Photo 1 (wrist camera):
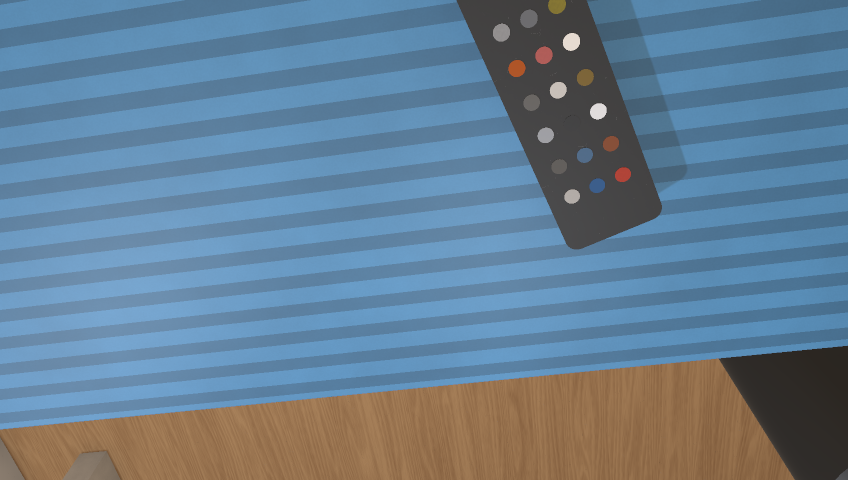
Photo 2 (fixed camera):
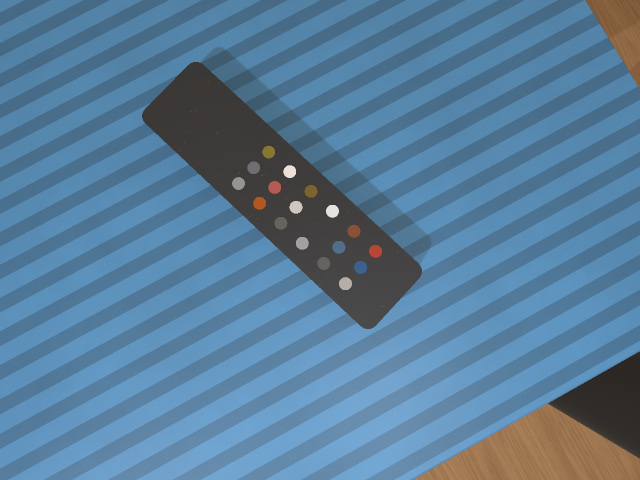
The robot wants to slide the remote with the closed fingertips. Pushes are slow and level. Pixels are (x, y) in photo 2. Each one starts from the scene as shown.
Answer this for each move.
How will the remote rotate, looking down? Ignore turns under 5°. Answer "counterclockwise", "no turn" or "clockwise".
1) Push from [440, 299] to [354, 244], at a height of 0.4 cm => no turn
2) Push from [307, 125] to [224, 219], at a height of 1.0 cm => counterclockwise
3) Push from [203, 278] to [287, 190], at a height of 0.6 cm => no turn
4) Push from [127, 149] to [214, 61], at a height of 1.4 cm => clockwise
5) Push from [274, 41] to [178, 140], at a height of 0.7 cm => counterclockwise
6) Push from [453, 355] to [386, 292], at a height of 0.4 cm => no turn
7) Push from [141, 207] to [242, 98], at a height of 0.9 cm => clockwise
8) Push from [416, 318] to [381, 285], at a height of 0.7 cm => no turn
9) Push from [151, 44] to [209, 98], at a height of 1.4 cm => no turn
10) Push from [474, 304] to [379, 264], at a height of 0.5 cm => no turn
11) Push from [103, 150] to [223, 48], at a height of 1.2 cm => clockwise
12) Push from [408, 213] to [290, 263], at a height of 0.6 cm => clockwise
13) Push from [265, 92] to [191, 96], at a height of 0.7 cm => counterclockwise
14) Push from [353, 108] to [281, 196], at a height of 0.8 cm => no turn
